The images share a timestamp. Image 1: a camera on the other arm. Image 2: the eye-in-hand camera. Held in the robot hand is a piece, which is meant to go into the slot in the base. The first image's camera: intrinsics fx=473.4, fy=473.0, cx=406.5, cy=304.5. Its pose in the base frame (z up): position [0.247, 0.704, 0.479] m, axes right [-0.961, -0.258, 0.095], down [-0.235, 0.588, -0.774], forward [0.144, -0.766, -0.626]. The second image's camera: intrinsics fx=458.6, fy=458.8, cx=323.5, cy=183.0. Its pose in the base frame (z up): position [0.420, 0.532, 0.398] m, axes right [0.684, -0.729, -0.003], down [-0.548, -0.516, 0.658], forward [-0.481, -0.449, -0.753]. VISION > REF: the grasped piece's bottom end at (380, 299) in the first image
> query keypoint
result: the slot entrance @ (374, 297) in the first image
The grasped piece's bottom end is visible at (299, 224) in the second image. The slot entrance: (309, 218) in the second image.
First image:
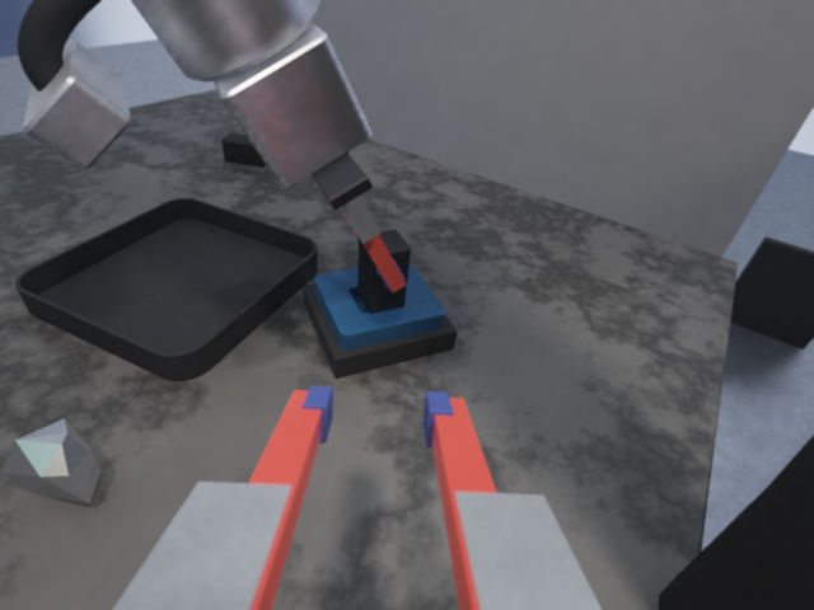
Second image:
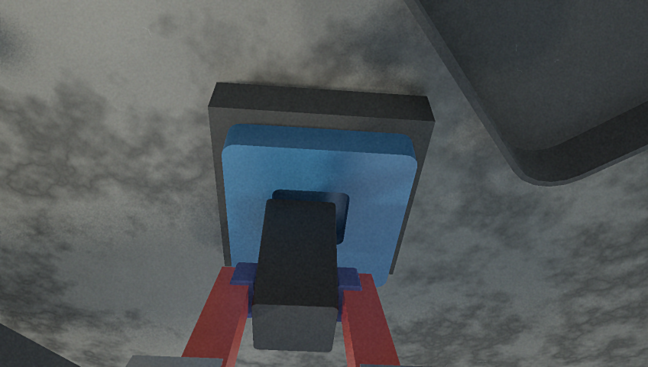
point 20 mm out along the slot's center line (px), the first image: (375, 274)
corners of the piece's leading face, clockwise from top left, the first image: (356, 291), (391, 284), (405, 306), (369, 314)
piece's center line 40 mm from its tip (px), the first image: (384, 251)
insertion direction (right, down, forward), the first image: [-0.10, 0.77, 0.63]
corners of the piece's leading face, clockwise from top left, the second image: (266, 198), (336, 202), (330, 248), (266, 245)
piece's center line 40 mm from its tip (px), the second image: (295, 310)
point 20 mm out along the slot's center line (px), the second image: (307, 257)
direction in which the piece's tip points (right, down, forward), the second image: [0.00, -0.65, 0.76]
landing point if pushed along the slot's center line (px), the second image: (299, 224)
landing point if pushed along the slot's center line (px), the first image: (380, 299)
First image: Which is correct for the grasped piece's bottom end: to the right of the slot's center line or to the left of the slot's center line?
right
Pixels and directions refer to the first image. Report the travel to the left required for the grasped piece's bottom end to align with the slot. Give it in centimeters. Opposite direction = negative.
0.47
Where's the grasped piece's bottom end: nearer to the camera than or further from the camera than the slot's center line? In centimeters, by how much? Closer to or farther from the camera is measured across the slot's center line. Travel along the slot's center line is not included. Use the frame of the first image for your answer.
nearer, 0.20 cm
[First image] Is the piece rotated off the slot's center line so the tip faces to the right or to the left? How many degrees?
0°
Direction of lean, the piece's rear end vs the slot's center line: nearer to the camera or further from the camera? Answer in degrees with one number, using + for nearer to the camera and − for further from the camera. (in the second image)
0
